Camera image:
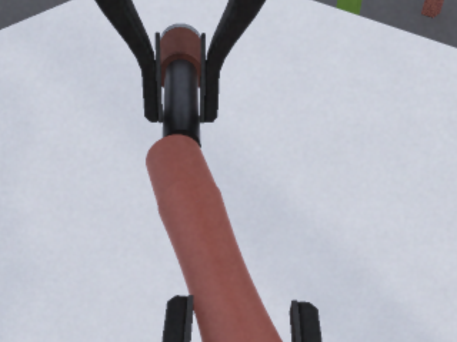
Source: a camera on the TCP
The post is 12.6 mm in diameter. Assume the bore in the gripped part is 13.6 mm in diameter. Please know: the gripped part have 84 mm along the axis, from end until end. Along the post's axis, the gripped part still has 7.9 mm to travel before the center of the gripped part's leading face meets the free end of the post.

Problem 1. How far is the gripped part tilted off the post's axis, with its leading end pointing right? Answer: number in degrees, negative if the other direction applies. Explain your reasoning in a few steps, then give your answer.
Leading end at [173, 159]
50 mm back along its center line: [215, 274]
If it were straight, that would be at [172, 279]
The difference has a component of 43.8 px right
At about 4.13 px/mm, that's 43.8 / 4.13 = 10.6 mm
Its rear end leans asin(10.6 / 50) = 12° that way, so its leading end points left
Answer: -12
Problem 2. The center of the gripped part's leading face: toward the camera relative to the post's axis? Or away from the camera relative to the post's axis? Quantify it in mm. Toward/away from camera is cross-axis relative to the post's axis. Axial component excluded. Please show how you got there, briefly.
Leading end at [173, 159], post at [181, 146]
Gap along the axis ≈ 7.9 mm
Pushed straight on, it lands at [174, 144]
Its miss has a component of 1.8 px toward the camera
Scale that way ≈ 2.66 px/mm
Offset = 1.8 / 2.66 = 0.7 mm
Answer: toward, 0.7 mm
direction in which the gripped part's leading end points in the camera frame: [-0.26, -0.69, 0.68]
